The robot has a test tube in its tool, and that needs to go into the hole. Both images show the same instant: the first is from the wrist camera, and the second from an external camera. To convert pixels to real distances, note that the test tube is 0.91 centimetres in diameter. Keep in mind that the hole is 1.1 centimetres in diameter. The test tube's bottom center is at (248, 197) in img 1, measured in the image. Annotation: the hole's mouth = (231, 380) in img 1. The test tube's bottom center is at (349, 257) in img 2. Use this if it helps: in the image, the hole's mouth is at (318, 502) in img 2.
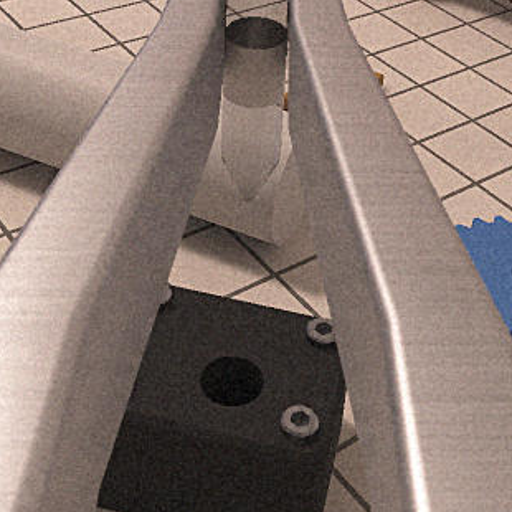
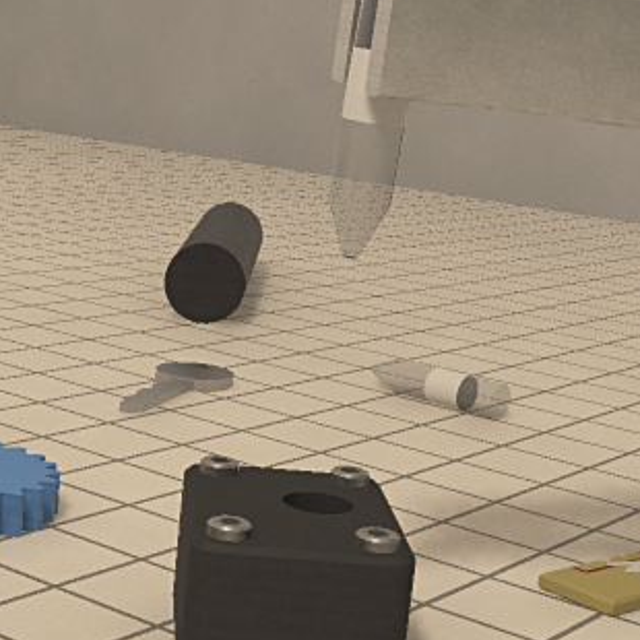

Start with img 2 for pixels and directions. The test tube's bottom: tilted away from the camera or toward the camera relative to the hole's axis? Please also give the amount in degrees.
away, 1 deg

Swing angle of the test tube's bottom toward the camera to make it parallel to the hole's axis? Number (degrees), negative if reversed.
1

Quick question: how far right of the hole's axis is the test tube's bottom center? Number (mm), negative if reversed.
0.5

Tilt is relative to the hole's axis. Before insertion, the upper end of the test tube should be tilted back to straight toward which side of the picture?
Left

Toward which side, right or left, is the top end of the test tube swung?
right

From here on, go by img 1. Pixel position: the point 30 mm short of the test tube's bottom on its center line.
(256, 31)

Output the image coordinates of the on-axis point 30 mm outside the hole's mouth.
(244, 235)

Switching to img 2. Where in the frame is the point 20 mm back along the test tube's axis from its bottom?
(373, 120)

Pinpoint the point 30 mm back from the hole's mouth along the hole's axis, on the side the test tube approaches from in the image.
(339, 309)

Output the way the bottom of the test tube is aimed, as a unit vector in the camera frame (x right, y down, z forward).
[-0.14, 0.96, 0.26]

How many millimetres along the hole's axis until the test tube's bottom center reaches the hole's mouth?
37.8 mm

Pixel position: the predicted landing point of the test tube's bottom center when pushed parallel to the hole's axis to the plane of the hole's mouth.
(321, 502)

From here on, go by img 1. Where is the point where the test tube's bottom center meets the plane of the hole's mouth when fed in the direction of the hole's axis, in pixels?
(232, 383)

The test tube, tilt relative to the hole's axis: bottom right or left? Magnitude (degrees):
right, 2 deg

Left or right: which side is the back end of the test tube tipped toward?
Left
